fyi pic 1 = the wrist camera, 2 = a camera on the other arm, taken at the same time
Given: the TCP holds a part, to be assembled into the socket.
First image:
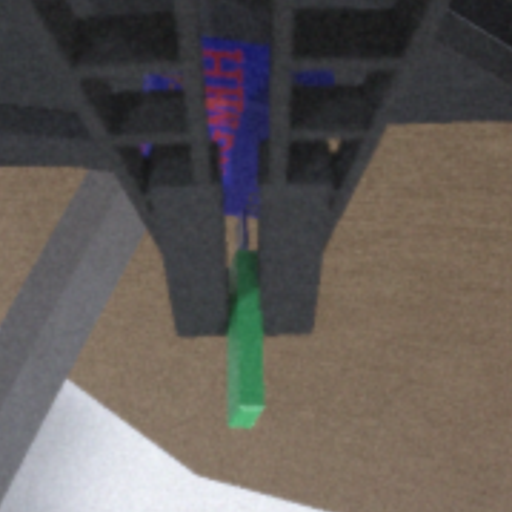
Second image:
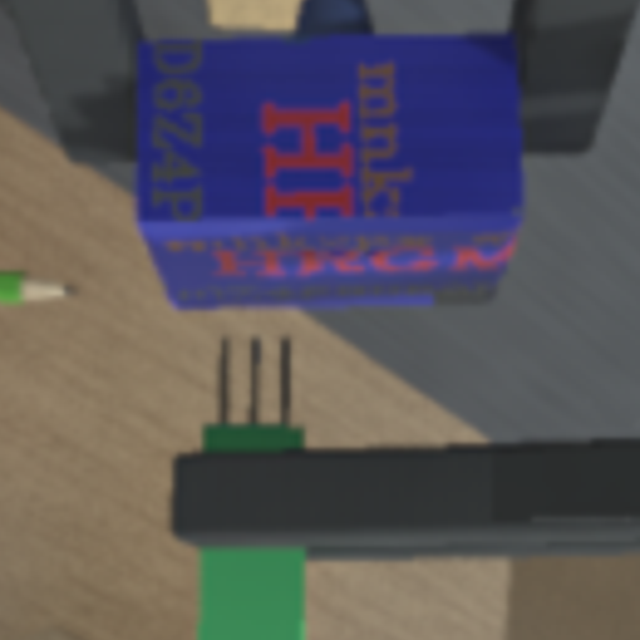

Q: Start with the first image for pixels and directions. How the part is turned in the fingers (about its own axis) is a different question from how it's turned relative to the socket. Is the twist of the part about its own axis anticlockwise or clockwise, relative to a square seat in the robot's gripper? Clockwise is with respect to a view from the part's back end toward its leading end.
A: clockwise
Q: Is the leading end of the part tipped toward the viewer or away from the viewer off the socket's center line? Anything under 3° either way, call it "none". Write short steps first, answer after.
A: If it were straight, the part would be seen about 59° from end-on
It's seen about 60° from end-on
Its back end leans 60 - 59 = 1° away from the viewer, so its leading end points toward the viewer
=> none
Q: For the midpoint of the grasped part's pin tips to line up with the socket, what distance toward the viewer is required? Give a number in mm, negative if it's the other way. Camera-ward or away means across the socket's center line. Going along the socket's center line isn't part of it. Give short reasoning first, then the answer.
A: The first image: leading end at (241, 217), socket at (189, 161)
The second image: leading end at (255, 337), socket at (339, 253)
Let g be the gap along the axis, d the offset away from the first image's camera, and s the offset to the right in the first image
s ≈ 7.7 mm
In the first image it looks 8.7 mm out along the axis: 0.82 g + 0.57 d - 0.02 s = 8.7
In the second image it looks -7.3 mm across the axis (right is positive): -0.99 d + 0.16 s = -7.3
Solving: g = 4.8 mm, d = 8.6 mm
=> +8.6
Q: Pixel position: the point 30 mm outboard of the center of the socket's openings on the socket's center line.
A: (189, 346)
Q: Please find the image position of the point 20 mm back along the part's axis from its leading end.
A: (244, 337)
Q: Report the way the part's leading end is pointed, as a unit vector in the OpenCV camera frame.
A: [0.02, -0.96, 0.28]
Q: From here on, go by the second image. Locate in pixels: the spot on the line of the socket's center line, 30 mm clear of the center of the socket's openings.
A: (345, 630)
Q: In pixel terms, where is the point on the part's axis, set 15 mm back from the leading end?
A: (253, 513)
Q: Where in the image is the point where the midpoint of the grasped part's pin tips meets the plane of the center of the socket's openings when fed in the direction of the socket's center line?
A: (254, 283)
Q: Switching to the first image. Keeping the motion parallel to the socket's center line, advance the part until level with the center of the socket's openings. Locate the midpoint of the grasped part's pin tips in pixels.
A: (240, 191)
